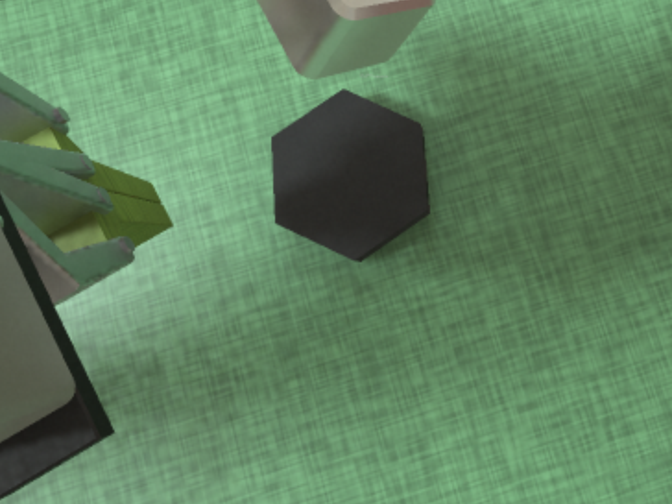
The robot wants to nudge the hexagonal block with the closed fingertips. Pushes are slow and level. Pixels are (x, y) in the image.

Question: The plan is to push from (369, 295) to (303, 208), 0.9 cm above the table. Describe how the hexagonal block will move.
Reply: It slides, and turns clockwise by about 35° (seen from above).

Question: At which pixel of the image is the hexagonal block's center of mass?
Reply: (352, 175)

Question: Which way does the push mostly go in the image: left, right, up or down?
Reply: up
